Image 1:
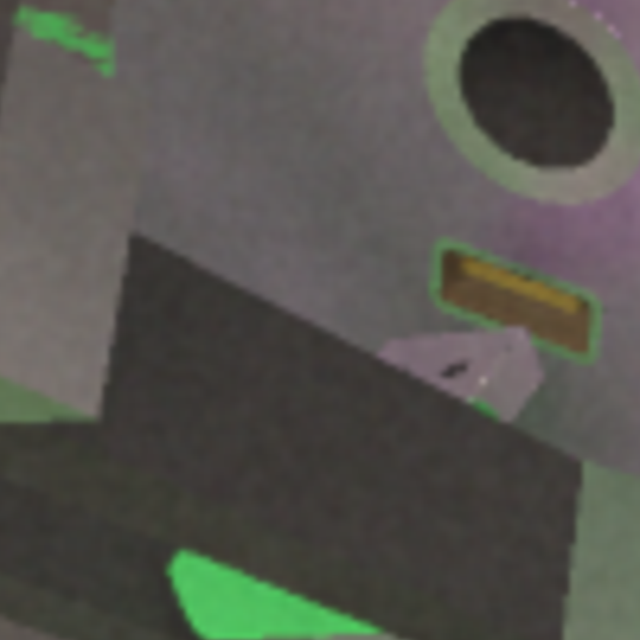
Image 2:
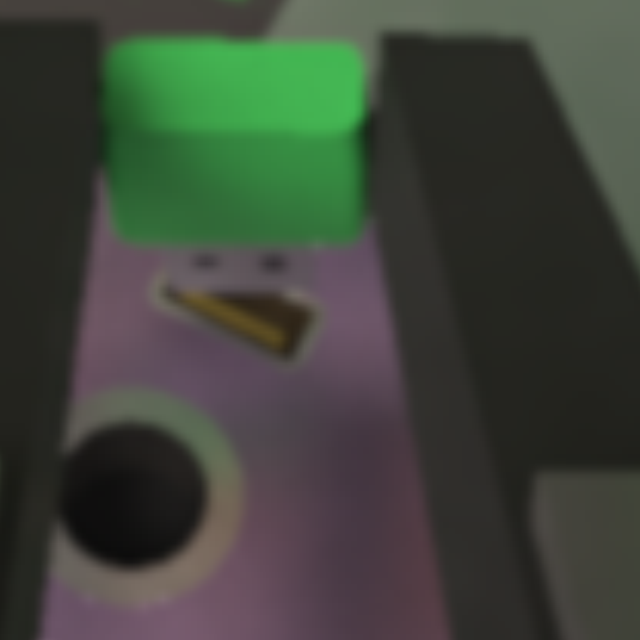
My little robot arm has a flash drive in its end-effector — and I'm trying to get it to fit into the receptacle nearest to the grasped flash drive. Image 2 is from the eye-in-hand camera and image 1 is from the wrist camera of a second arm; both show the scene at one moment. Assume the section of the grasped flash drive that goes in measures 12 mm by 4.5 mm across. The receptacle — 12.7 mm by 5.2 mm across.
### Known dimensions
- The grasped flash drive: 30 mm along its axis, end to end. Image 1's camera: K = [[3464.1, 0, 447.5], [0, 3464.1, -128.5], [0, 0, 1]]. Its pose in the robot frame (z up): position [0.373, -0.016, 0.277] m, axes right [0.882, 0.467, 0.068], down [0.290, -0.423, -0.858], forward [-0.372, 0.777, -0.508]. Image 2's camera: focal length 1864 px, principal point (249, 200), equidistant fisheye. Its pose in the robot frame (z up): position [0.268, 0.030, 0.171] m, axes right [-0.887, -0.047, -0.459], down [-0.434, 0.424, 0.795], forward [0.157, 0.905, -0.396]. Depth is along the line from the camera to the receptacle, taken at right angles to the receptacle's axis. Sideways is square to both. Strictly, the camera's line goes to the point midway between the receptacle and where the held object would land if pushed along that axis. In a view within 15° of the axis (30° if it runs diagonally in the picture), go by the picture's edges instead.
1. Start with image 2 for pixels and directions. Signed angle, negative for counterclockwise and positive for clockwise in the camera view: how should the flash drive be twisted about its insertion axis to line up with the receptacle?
26°
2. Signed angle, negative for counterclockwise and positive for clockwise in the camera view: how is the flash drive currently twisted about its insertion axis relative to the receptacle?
-26°
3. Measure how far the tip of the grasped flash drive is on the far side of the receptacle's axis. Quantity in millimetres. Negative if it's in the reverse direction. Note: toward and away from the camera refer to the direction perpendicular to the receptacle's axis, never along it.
0
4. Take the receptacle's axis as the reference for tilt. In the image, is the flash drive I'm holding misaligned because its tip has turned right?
Yes
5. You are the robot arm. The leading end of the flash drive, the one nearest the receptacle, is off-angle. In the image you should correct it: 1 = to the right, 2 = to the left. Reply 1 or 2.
2
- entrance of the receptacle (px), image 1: (515, 300)
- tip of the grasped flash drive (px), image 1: (466, 357)
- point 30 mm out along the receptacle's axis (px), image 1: (318, 526)
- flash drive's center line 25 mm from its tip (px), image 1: (317, 552)
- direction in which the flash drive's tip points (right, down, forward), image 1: [0.41, -0.42, 0.81]
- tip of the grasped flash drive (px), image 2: (242, 266)
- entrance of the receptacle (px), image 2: (238, 304)
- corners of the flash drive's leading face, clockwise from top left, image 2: (169, 240), (317, 241), (317, 292), (167, 291)
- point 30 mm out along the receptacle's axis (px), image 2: (255, 142)
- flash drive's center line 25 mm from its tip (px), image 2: (234, 120)
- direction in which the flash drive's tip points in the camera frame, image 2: [0.02, 0.43, 0.90]
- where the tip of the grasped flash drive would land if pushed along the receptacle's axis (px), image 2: (238, 303)
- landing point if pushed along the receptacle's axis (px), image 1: (515, 301)
